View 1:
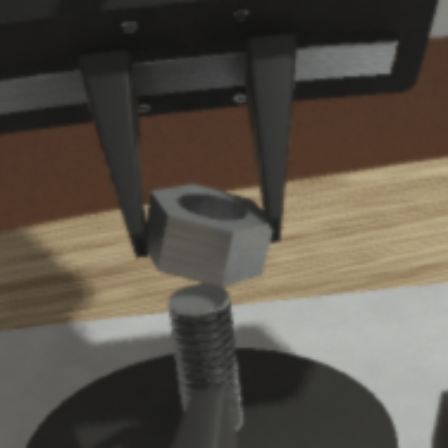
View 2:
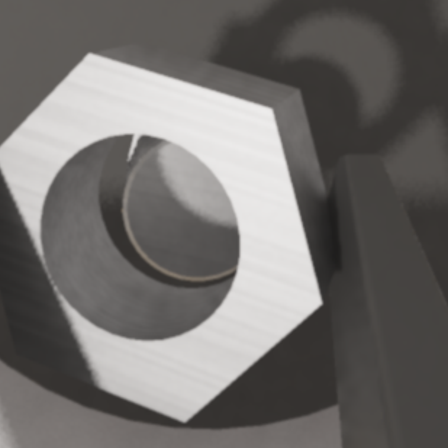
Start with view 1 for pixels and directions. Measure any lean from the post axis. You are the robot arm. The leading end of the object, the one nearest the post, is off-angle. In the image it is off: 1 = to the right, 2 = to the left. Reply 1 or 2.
2
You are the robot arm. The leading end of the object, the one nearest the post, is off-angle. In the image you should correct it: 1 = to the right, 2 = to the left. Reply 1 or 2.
1
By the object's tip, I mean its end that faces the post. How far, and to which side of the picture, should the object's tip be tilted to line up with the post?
17° to the right
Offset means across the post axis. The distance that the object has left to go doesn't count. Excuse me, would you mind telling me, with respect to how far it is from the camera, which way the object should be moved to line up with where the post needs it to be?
Farther from the camera
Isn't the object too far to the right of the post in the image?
Yes
